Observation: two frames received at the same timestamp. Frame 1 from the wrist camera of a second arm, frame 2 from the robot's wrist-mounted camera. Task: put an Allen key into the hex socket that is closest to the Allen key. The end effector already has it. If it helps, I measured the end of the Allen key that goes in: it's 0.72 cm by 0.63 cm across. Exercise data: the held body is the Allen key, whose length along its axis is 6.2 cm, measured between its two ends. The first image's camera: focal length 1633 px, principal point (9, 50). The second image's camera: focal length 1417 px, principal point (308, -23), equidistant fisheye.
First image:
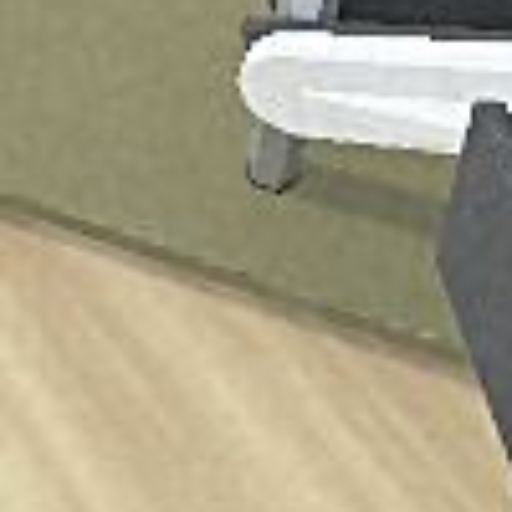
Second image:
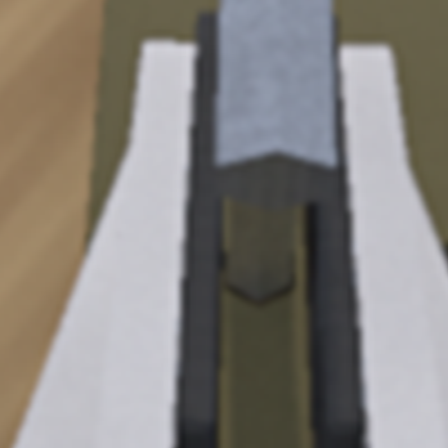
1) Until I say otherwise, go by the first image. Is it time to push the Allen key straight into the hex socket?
Yes. It's lined up and straight, so slide it straight in.
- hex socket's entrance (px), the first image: (272, 170)
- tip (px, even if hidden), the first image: (271, 169)
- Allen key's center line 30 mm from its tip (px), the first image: (300, 36)
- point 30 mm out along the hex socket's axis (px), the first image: (300, 37)
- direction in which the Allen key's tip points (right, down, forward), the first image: [0.01, 0.61, 0.79]
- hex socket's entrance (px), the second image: (259, 270)
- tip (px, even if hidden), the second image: (258, 268)
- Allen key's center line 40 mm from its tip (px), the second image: (268, 47)
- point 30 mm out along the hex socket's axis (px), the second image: (265, 117)
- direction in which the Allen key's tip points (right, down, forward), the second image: [-0.05, 0.58, 0.81]
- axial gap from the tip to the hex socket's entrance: 0.2 mm
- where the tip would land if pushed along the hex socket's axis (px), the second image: (258, 268)
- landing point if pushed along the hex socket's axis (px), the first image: (271, 170)

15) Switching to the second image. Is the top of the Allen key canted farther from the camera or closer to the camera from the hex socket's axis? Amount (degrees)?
0°
